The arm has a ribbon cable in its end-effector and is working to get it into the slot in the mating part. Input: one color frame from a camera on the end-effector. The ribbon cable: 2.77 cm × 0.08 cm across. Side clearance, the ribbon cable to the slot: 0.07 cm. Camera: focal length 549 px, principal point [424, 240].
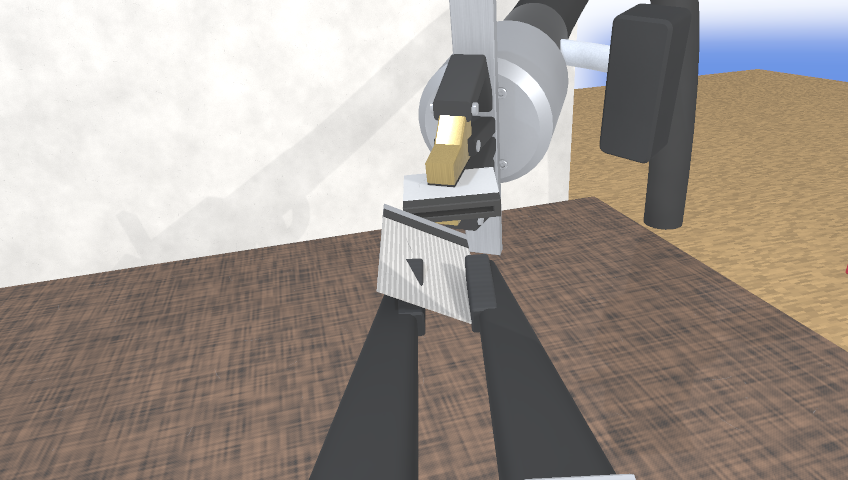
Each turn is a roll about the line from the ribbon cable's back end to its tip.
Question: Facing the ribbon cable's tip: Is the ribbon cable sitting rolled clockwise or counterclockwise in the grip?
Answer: Counterclockwise
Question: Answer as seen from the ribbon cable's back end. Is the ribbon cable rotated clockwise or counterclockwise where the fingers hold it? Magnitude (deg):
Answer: Clockwise, 27°
